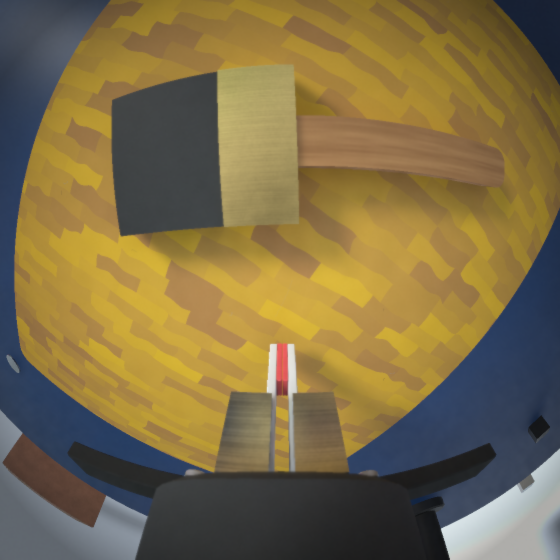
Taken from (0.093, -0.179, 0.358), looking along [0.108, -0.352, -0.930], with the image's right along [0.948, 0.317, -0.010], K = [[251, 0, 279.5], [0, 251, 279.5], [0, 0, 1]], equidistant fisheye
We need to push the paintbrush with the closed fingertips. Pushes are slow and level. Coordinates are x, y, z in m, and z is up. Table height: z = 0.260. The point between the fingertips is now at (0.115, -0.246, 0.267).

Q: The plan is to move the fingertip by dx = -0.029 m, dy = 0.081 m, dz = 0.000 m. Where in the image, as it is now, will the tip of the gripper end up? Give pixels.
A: (278, 145)

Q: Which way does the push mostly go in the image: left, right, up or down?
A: up

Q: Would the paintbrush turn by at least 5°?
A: No.

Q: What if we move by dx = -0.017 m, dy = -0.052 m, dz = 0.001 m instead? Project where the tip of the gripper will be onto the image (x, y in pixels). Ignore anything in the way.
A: (223, 408)

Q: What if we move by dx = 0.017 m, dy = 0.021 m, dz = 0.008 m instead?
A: (339, 335)
